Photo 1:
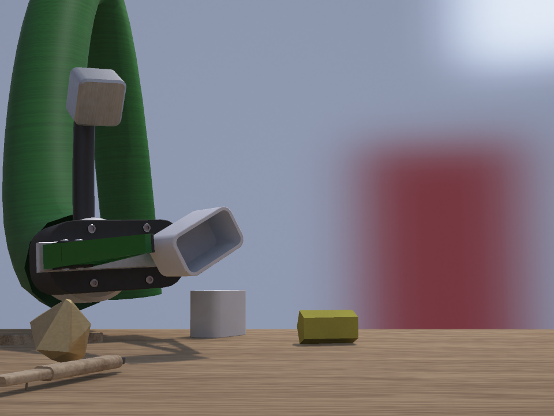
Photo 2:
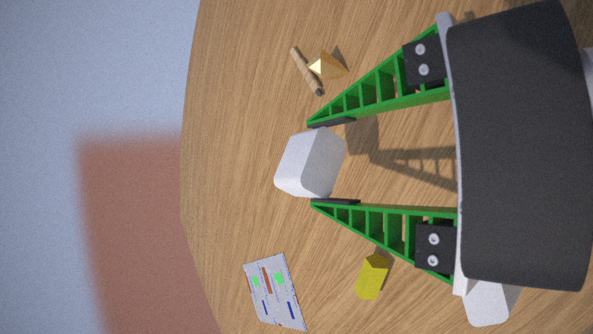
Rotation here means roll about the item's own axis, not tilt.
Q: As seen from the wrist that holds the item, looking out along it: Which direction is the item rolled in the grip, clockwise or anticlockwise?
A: clockwise
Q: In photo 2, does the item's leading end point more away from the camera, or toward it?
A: away
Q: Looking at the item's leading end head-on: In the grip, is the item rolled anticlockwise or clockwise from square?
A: anticlockwise
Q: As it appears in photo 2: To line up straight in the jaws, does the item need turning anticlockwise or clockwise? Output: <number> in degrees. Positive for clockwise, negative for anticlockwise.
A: -27.5
